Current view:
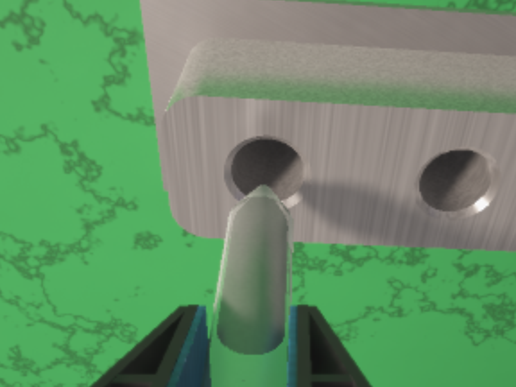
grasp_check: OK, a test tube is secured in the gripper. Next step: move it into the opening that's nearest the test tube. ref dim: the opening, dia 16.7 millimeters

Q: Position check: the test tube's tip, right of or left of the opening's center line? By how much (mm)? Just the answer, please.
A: 1 mm left

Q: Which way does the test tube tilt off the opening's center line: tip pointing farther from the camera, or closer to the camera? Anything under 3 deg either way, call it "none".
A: none

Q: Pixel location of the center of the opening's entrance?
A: (267, 175)

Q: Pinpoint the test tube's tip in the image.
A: (263, 191)

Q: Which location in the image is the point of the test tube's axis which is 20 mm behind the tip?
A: (258, 249)

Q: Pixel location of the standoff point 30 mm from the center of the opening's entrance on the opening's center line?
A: (260, 261)

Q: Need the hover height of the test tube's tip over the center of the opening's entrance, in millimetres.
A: 6

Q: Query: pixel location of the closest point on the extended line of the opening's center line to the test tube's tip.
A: (266, 191)
